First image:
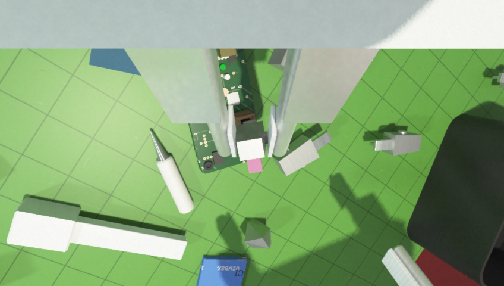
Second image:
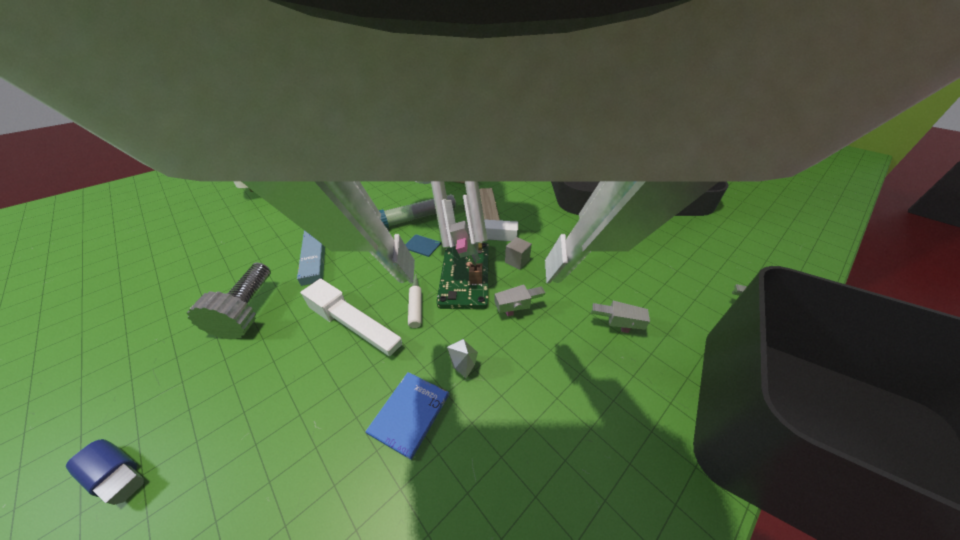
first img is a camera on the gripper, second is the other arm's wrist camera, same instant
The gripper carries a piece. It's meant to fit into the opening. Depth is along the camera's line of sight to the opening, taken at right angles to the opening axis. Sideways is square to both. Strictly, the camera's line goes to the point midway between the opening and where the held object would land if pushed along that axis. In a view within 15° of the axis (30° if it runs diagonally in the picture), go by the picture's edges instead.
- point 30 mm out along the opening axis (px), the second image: [475, 239]
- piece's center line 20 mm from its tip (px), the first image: [250, 136]
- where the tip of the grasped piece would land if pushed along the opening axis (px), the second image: [475, 267]
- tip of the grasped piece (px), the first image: [250, 126]
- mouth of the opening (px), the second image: [475, 267]
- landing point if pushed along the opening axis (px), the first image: [247, 124]
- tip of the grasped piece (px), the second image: [475, 262]
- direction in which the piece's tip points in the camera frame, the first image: [0.00, -0.33, 0.95]
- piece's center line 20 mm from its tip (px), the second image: [466, 245]

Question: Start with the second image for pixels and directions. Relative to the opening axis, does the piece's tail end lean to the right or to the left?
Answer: left

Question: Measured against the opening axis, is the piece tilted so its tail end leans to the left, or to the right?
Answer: left
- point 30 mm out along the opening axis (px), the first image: [265, 135]
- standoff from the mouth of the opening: 6 mm
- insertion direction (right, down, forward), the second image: [0.01, 0.73, 0.68]
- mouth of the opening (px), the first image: [247, 124]

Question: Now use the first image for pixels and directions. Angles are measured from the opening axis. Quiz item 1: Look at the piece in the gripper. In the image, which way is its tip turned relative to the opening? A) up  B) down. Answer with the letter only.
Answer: A

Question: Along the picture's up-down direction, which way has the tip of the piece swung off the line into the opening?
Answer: Upward
